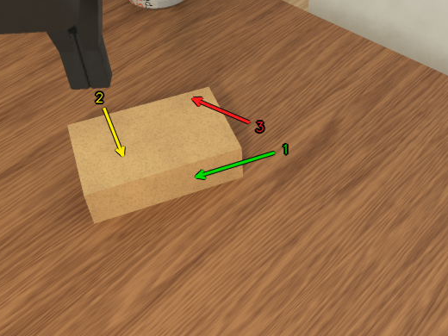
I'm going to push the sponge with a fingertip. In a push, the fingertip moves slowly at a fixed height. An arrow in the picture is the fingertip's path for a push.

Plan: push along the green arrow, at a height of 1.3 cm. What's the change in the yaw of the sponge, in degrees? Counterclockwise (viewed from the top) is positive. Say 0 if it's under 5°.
-22
